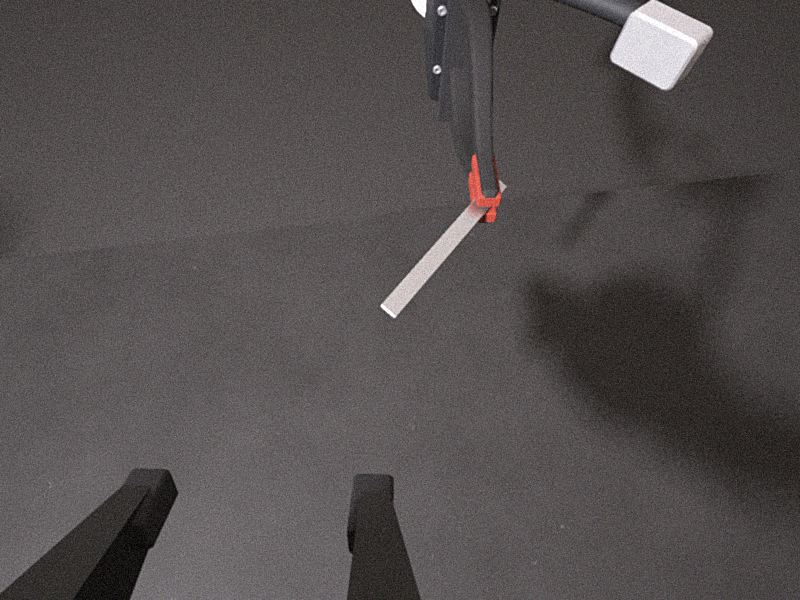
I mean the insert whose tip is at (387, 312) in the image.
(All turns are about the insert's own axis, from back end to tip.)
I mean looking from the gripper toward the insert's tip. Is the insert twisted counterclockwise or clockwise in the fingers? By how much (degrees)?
18.9° counterclockwise
